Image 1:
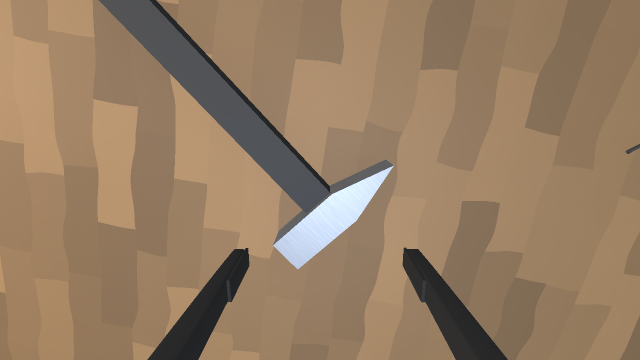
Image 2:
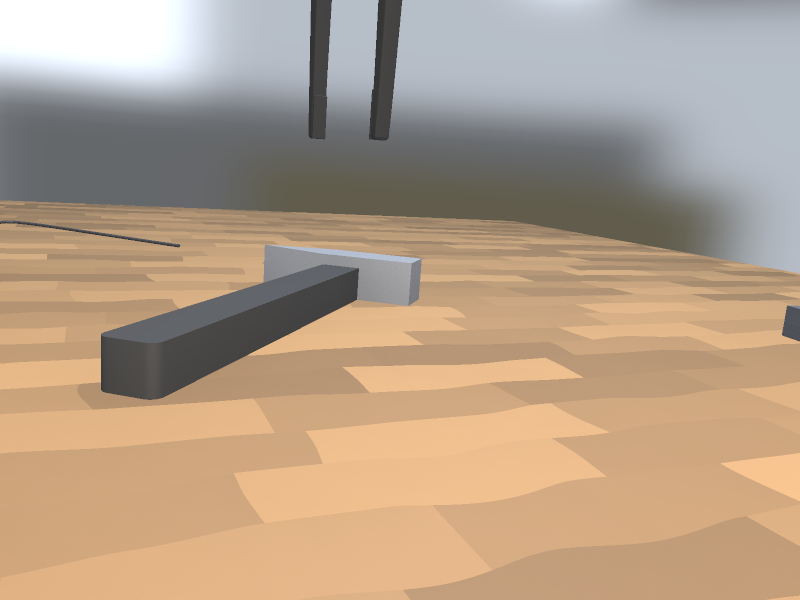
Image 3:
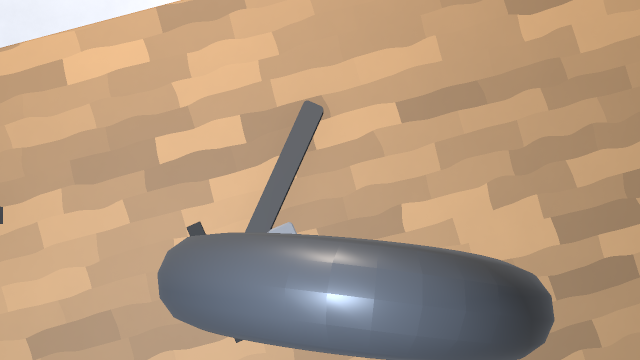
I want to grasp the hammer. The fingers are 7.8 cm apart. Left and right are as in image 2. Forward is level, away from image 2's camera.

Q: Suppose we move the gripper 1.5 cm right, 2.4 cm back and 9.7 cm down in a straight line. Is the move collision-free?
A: No
